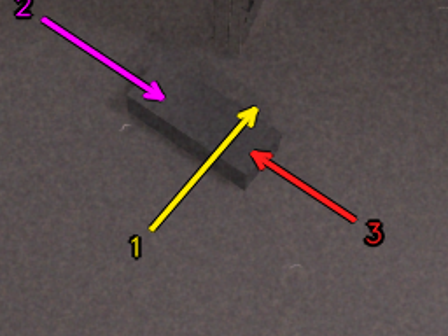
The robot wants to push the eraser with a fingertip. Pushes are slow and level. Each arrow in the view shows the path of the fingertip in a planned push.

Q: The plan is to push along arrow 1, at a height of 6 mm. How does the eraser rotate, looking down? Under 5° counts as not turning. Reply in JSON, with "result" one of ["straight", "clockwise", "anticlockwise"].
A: {"result": "anticlockwise"}
